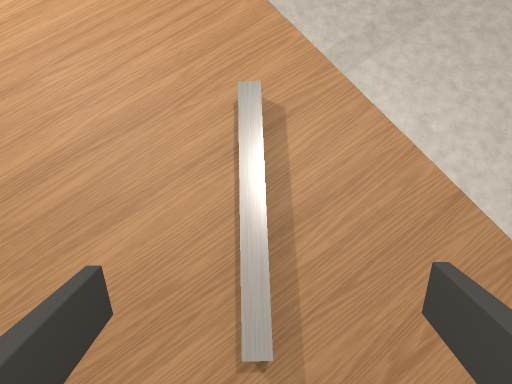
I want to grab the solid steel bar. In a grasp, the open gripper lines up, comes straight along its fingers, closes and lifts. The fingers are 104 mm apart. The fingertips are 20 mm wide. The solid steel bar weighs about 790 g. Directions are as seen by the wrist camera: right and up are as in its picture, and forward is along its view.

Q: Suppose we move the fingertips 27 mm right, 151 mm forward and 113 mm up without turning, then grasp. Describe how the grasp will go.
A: It swings in the fingers, since they grip too far from its center of mass.
